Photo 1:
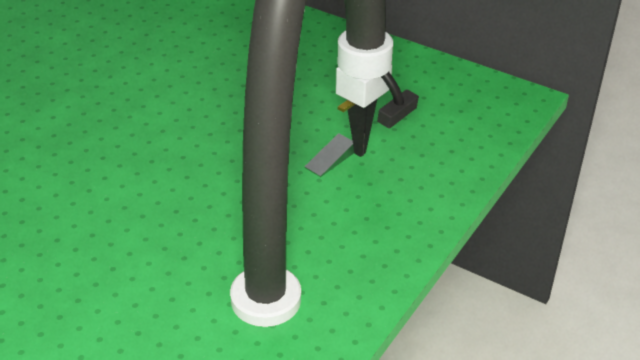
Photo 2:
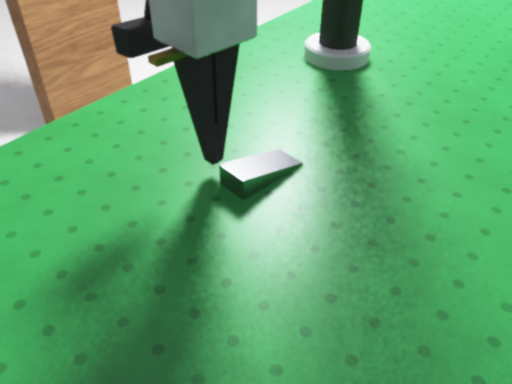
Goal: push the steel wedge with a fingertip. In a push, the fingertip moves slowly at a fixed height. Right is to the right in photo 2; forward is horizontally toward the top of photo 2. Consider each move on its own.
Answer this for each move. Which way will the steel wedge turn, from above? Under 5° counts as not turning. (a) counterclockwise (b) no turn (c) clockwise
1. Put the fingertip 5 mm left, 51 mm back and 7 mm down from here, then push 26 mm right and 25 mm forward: b
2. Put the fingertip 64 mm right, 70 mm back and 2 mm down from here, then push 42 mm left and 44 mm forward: c
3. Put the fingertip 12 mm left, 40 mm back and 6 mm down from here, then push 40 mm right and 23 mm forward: b
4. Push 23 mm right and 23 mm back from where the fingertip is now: a
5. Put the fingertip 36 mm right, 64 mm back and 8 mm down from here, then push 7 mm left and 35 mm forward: c
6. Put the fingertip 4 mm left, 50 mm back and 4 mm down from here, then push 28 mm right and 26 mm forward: b
